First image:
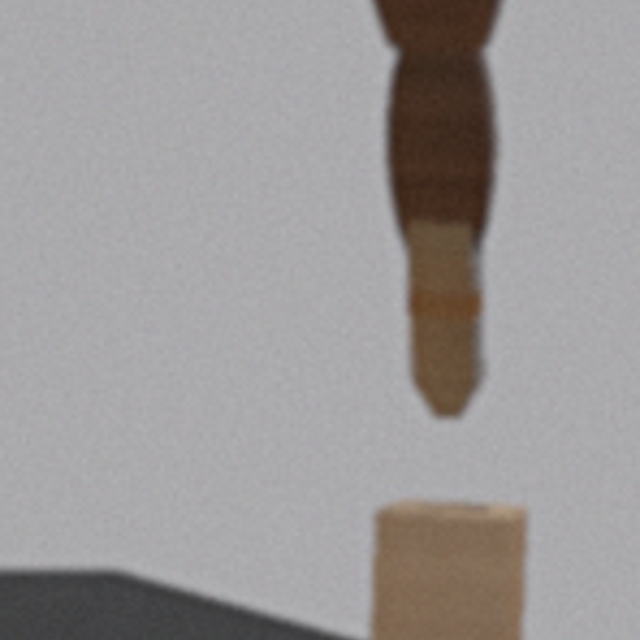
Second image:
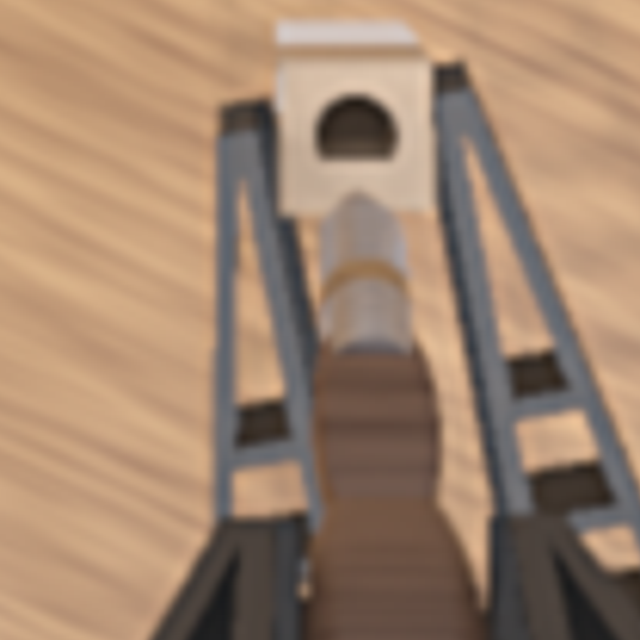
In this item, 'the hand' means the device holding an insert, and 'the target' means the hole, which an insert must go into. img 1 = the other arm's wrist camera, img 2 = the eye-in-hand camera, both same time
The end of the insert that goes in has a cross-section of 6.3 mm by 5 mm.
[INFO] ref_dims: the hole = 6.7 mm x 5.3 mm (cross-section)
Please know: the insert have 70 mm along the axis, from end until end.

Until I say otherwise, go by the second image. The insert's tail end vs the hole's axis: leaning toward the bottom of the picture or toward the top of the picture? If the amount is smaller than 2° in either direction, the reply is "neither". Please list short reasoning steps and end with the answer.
Tip at [357, 204]
30 mm back along its center line: [381, 492]
If it were straight, that would be at [373, 266]
The difference has a component of 237.5 px toward the bottom of the picture
At about 15.83 px/mm, that's 237.5 / 15.83 = 15.0 mm
Its tail end leans asin(15.0 / 30) = 30° that way, so its tip points toward the top of the picture
Answer: down

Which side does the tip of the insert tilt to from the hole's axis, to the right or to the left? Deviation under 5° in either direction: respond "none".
none

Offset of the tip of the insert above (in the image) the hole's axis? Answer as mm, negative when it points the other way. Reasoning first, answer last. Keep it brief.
Tip at [357, 204], hole at [356, 136]
Gap along the axis ≈ 8.0 mm
Pushed straight in, it lands at [354, 190]
Its miss has a component of 53.9 px toward the bottom of the picture
Scale that way ≈ 13.12 px/mm
Offset = 53.9 / 13.12 = 4.1 mm
Answer: -4.1

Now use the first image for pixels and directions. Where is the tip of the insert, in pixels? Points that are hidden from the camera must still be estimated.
[448, 415]

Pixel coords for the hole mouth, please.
[453, 506]

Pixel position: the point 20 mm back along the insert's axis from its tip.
[443, 198]

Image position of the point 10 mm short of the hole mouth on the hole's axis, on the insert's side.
[458, 391]

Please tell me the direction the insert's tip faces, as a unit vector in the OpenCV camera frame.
[0.05, 0.85, 0.52]

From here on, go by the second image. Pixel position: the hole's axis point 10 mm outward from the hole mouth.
[360, 151]

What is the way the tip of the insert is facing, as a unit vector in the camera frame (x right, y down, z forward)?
[-0.01, -0.53, 0.85]

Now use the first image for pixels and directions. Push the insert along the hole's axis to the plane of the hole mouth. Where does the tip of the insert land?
[444, 510]

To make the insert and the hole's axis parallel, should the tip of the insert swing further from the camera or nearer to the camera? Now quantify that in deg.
nearer, 30°

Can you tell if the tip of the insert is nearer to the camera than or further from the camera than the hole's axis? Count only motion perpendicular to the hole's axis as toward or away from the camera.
nearer

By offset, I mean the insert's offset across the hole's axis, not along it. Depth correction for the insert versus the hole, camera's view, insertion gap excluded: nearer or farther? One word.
farther
